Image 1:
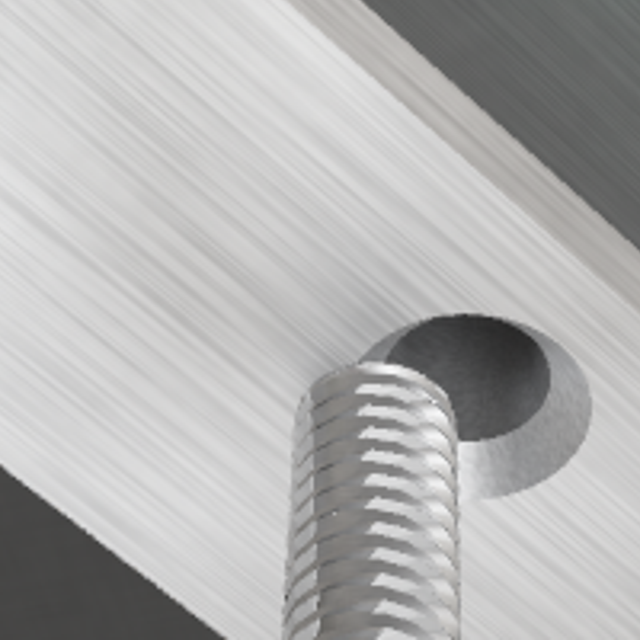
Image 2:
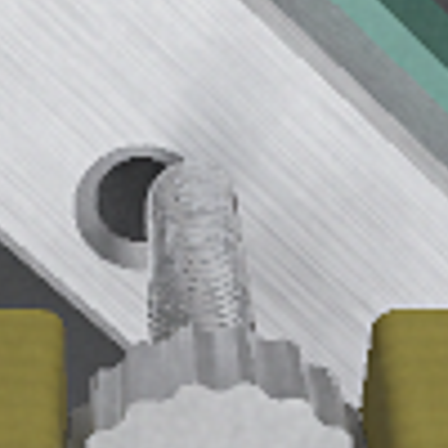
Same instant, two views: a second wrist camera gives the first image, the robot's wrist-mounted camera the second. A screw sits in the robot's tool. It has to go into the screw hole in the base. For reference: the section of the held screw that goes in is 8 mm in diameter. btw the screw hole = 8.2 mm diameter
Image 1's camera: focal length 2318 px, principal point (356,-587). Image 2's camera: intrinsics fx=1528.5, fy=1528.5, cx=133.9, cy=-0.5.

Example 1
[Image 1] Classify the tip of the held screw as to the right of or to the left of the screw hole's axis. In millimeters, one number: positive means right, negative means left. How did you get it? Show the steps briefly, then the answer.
Tip at (375,419), screw hole at (467,409)
Gap along the axis ≈ 0.2 mm
Pushed straight in, it lands at (375,415)
Its miss has a component of 91.3 px left
Scale that way ≈ 20.79 px/mm
Offset = 91.3 / 20.79 = 4.4 mm
=> -4.4
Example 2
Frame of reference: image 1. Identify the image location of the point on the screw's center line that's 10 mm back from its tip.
(372,596)
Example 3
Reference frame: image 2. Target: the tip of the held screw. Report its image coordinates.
(190,201)
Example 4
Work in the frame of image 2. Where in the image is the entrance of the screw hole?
(141,208)
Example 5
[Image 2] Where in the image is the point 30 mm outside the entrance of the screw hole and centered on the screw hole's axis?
(141,380)
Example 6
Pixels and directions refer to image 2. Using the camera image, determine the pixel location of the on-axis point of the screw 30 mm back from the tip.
(206,378)
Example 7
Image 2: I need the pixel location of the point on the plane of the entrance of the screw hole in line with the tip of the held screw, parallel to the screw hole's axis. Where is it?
(190,200)
